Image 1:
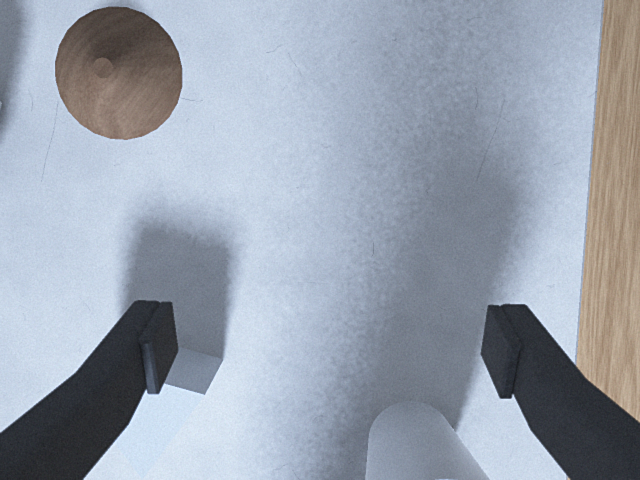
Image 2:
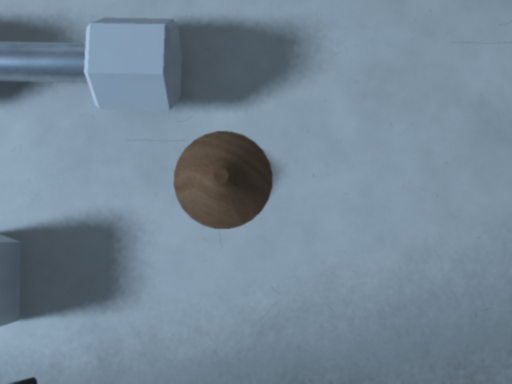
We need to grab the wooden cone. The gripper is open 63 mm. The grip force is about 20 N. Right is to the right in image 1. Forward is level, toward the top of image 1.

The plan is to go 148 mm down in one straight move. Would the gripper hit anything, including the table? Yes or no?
No
